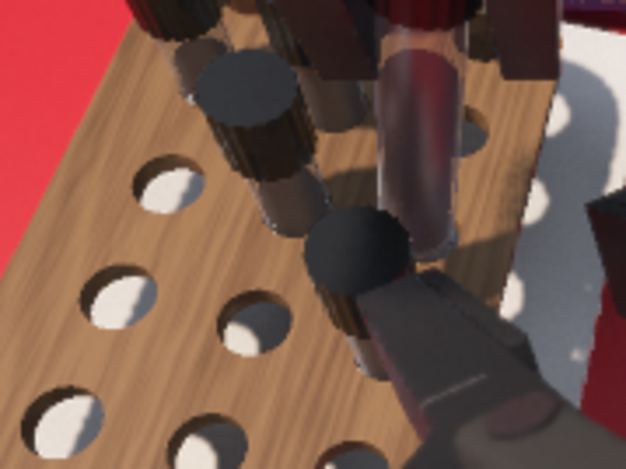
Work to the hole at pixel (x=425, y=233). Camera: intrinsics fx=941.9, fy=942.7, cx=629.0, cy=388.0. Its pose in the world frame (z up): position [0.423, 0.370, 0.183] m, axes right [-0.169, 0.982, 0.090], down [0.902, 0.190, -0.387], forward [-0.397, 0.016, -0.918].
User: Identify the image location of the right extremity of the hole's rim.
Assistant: (459, 227)
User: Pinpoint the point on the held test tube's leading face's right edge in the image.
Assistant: (449, 231)
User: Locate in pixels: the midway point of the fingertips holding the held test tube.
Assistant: (442, 39)
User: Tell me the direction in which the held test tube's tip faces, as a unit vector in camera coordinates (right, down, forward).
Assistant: [-0.20, 0.55, 0.81]
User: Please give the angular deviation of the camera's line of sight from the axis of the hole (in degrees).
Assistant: 33
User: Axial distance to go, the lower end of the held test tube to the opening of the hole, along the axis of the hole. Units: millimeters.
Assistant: 13.8 mm
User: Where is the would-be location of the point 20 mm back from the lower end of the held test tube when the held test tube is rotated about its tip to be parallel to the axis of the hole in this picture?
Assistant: (400, 155)
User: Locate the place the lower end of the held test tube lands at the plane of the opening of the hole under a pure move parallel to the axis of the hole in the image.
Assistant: (426, 277)
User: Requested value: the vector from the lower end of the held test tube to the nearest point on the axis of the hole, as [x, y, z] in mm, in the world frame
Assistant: [-8.3, -2.4, 0.0]
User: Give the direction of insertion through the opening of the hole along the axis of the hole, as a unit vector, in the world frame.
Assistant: [0.00, 0.00, -1.00]
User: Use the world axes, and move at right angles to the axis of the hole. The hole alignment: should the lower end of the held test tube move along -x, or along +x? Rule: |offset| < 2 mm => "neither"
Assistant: -x
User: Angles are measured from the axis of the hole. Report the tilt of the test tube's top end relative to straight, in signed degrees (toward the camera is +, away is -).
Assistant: -9°
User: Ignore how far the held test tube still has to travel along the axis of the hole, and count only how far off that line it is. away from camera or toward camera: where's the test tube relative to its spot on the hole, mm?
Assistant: toward camera, 8.6 mm
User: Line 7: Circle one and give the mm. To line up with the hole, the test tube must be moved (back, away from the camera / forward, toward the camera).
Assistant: Back, away from the camera, 8.6 mm
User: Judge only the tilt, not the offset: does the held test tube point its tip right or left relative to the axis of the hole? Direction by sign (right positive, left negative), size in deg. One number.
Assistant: -9
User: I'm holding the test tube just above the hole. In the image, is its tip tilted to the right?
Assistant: No
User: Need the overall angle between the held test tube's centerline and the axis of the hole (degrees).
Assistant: 13
